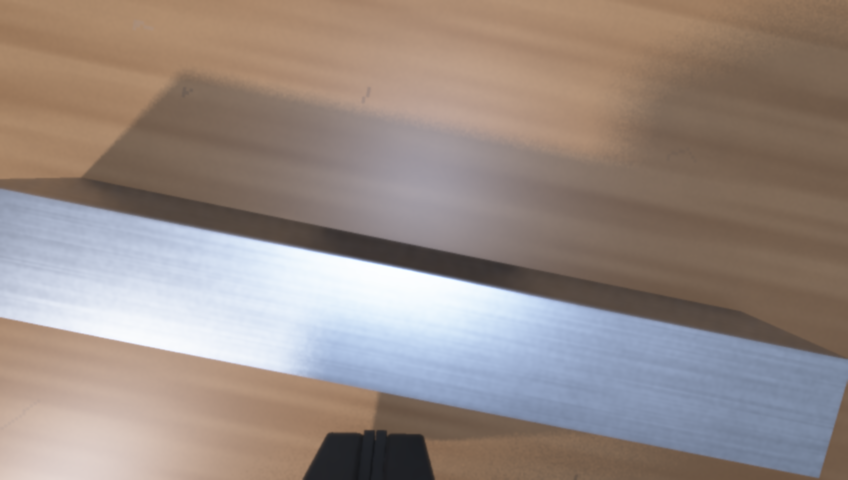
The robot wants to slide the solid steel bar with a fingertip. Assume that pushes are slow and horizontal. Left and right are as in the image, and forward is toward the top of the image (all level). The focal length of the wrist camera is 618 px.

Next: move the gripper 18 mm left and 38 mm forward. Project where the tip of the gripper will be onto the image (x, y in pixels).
(271, 243)

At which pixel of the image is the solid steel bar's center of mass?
(403, 308)

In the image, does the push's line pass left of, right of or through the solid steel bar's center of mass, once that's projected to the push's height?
Left of it

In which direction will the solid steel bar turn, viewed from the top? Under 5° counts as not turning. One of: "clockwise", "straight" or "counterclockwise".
clockwise
